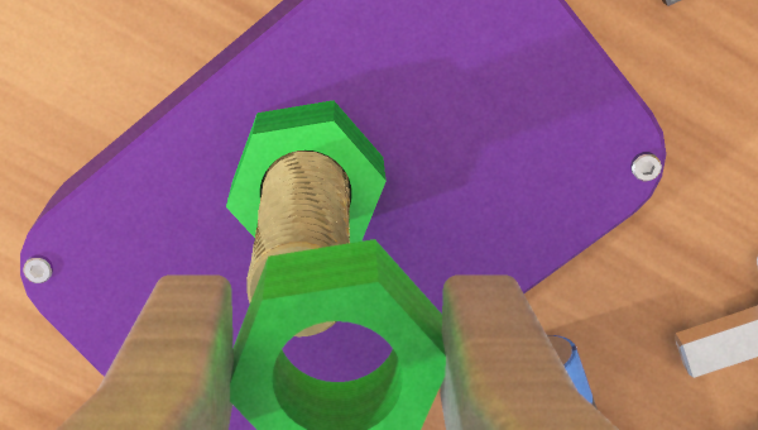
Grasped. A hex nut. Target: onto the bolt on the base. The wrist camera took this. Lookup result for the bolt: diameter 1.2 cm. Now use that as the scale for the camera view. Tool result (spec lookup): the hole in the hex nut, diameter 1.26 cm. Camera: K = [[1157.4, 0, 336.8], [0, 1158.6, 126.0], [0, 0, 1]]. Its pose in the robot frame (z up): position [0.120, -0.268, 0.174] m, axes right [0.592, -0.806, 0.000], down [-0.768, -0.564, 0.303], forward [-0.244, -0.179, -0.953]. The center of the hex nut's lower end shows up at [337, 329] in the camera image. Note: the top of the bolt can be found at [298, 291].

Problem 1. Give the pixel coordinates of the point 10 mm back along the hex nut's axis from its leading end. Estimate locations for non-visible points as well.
[337, 378]
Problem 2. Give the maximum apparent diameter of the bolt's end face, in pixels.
103
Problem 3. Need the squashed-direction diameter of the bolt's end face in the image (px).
93
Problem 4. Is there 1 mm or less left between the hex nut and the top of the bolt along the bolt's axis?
No
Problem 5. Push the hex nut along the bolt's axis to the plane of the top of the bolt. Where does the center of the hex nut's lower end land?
[337, 296]
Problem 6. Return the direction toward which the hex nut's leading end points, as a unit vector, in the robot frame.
[0.01, 0.01, -1.00]
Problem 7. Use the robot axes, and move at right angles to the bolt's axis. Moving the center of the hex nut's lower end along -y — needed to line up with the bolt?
No
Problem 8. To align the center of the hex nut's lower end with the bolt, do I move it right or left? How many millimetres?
4.3 mm left
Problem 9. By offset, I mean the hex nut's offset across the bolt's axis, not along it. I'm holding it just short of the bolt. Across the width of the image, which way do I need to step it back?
To the left.
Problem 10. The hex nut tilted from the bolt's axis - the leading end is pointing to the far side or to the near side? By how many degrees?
1° to the near side
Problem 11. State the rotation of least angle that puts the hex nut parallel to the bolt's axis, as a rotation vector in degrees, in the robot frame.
[0, 1, 0]
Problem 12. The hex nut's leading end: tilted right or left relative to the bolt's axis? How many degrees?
0°
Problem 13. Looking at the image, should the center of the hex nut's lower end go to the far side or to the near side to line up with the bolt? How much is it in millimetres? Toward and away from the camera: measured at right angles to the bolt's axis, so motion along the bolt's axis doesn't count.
0.4 mm to the near side
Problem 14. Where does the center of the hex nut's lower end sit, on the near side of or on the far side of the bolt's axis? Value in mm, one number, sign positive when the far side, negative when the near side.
0.4
